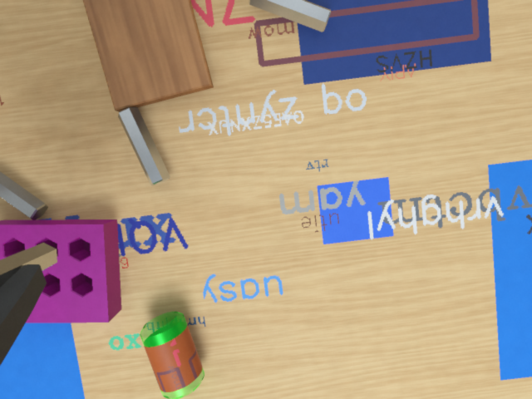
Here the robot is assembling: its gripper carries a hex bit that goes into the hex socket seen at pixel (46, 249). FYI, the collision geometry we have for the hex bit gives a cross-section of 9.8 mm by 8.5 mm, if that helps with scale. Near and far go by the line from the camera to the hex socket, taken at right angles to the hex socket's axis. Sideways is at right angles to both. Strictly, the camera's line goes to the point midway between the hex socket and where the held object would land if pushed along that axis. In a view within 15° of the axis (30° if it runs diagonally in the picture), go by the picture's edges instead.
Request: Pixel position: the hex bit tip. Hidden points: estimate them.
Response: (45, 255)

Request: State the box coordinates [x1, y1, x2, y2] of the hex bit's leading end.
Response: [34, 244, 56, 266]

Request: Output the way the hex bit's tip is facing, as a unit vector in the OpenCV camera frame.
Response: [-0.08, -0.10, 0.99]

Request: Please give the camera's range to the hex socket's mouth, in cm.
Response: 17.7 cm

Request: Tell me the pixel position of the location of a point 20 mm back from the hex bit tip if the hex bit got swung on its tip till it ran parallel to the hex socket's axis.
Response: (2, 272)

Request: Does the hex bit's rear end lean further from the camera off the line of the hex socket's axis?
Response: No

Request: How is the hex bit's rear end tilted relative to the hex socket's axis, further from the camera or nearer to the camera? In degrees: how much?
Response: Nearer, 4.3°

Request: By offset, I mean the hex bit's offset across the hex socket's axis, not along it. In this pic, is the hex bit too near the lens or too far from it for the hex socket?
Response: Too near

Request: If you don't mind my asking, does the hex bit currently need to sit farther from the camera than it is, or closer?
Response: farther

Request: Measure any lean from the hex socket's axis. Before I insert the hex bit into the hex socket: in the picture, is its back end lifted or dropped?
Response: Dropped

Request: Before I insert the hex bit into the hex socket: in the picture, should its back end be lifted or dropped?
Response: Lifted
